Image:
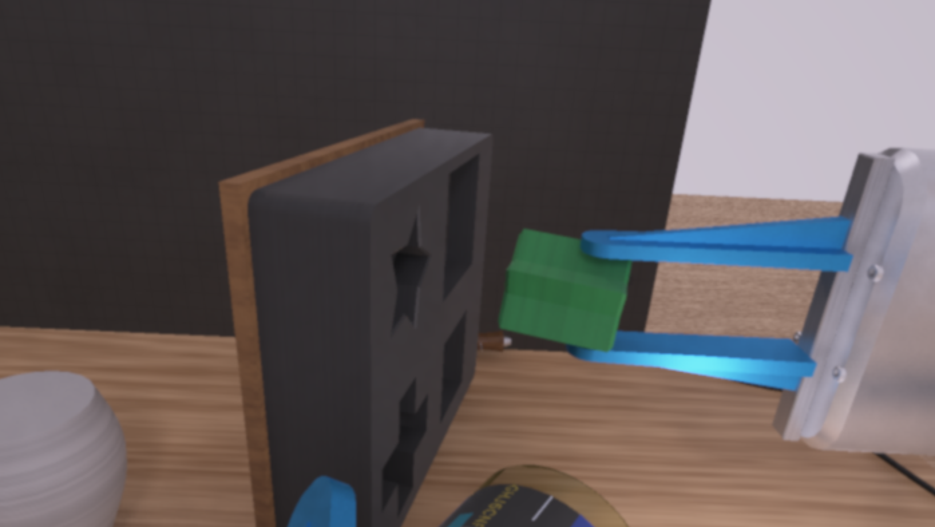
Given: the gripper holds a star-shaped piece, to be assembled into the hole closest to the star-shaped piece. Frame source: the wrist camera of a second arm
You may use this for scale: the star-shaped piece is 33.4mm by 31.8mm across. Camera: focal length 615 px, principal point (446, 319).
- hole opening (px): (410, 277)
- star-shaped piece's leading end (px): (509, 280)
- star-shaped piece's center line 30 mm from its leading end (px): (600, 300)
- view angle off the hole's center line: 73 degrees
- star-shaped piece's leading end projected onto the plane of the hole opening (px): (421, 268)
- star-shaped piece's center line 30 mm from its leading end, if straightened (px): (602, 293)
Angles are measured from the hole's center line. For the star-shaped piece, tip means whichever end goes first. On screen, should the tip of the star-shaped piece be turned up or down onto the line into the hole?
down
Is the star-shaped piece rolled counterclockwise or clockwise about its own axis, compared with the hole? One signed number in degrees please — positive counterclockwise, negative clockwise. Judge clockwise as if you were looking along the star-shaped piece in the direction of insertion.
4
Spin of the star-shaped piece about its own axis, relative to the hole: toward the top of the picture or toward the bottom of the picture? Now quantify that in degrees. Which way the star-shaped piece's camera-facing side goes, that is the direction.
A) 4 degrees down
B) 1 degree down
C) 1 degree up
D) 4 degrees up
A
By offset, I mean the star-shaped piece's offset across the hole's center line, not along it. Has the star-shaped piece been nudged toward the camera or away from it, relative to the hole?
Away from it
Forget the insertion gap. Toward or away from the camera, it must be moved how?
Toward the camera
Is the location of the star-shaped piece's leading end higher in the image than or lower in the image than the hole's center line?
higher
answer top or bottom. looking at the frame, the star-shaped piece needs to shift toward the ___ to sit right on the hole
bottom
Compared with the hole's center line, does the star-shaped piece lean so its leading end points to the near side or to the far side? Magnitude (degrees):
near side, 1 degree
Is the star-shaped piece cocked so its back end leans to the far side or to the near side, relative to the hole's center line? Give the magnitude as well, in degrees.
far side, 1 degree
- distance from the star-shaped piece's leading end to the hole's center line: 11 mm
